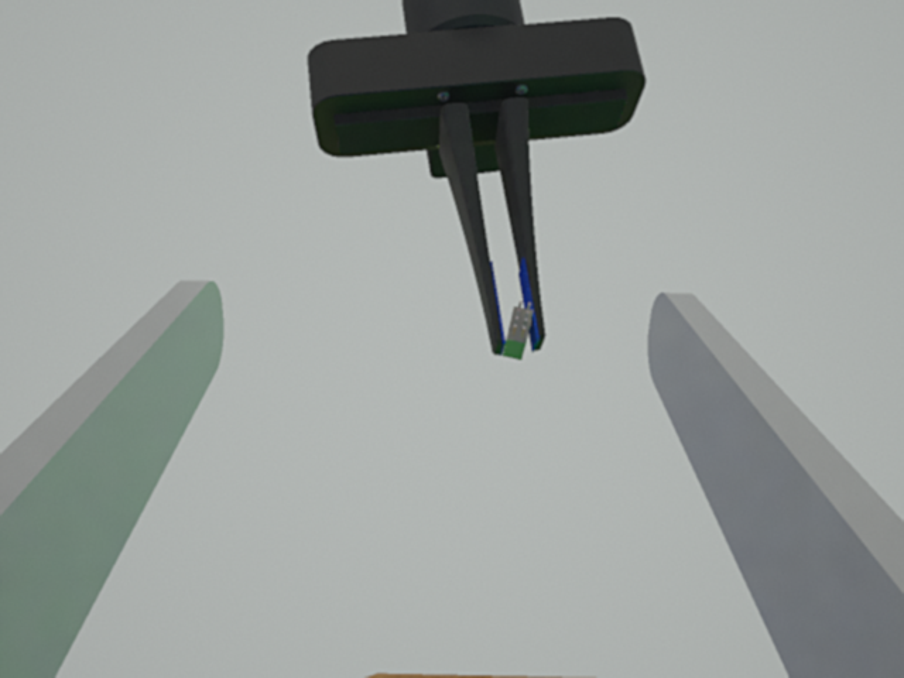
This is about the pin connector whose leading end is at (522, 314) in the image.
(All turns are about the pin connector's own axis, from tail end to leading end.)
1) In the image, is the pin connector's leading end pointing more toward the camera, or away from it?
Toward
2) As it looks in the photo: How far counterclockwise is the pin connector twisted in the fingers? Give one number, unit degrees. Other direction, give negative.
-21
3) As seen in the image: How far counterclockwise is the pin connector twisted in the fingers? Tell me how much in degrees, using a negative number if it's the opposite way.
-21
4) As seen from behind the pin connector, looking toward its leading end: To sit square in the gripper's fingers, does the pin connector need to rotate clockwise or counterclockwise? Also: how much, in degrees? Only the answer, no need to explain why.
21 deg clockwise
